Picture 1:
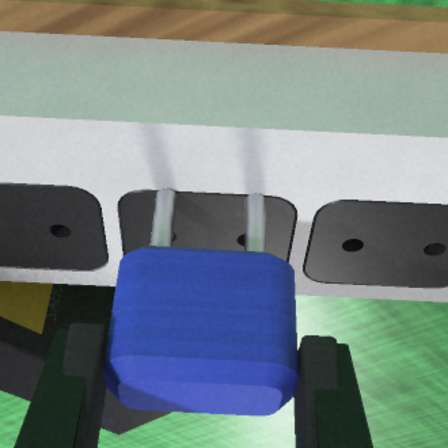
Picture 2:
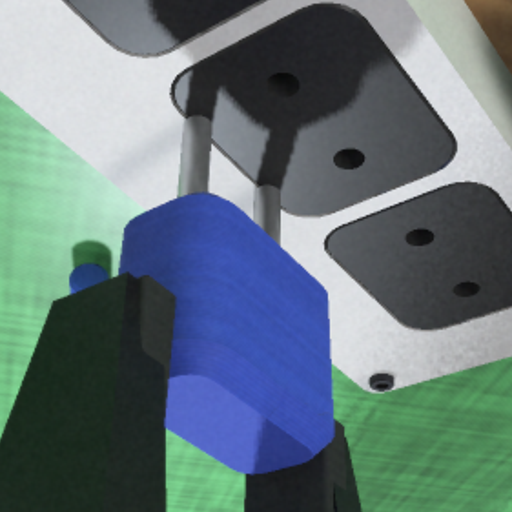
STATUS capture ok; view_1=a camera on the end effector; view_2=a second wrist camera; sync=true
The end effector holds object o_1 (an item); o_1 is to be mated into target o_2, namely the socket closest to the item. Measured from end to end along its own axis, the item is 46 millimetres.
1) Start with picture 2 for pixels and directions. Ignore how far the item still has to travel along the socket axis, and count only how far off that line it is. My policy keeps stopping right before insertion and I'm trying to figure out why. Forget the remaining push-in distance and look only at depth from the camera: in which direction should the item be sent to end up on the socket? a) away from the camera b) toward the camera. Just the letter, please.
b
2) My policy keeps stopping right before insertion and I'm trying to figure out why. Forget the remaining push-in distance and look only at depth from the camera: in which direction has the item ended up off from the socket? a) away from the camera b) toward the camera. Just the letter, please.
a
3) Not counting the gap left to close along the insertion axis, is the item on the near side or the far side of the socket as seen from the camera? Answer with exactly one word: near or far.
far
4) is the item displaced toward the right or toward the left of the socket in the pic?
toward the left
